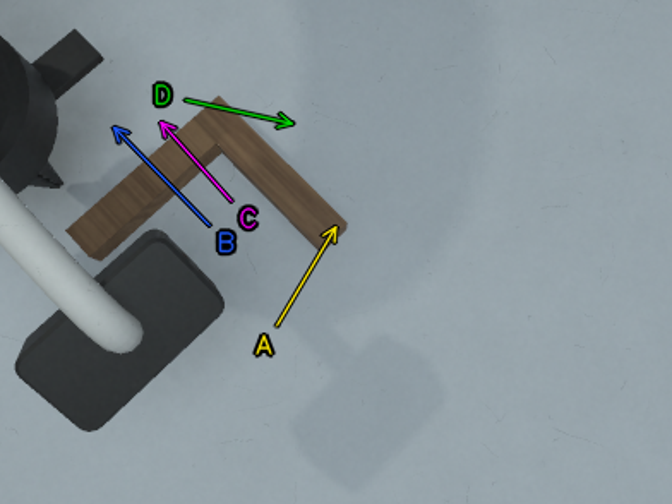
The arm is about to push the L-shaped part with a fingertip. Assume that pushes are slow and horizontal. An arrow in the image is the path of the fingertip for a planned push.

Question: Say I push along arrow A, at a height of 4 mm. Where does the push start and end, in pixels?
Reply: From (276, 325) to (335, 227)

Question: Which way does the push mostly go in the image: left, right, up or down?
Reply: up

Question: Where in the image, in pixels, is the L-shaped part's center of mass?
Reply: (212, 181)

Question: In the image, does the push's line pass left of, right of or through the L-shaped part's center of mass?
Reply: Right of it

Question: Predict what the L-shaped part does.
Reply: It slides, and turns counterclockwise by about 15° (seen from above).
